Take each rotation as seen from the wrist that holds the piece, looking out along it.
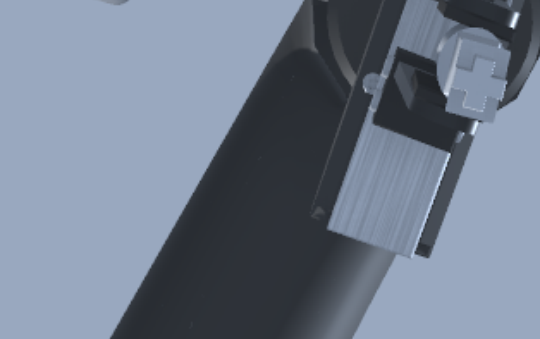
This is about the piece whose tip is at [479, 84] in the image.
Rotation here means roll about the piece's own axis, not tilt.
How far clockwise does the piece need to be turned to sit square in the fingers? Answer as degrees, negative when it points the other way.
-6
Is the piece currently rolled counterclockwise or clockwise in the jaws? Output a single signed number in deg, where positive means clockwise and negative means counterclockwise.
6
